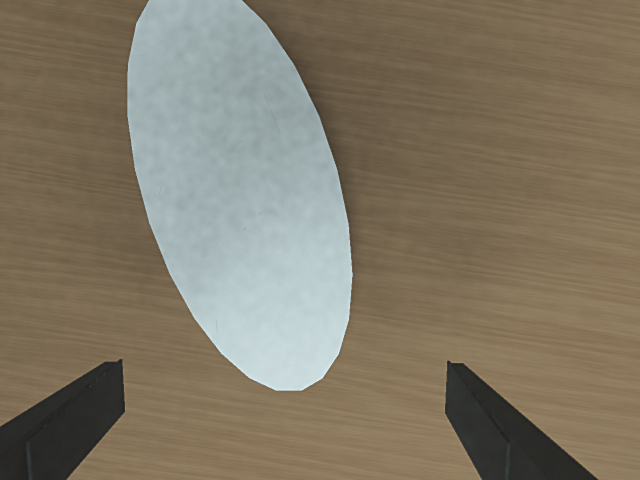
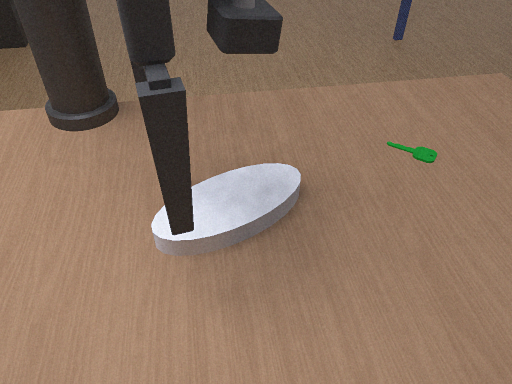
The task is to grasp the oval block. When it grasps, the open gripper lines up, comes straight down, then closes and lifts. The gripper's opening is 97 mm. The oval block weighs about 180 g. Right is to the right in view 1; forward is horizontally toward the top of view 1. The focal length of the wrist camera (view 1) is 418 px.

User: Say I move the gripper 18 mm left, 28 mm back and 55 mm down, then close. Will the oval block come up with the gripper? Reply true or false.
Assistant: false

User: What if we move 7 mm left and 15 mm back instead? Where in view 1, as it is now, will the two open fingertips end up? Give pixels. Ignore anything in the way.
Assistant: (104, 432) and (421, 433)

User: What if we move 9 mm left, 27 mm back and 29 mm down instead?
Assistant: (140, 418) and (396, 419)

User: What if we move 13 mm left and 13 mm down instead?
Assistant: (105, 366) and (396, 367)

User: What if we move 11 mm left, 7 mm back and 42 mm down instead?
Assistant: (145, 352) and (385, 354)

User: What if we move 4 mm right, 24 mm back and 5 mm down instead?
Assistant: (147, 447) and (449, 448)
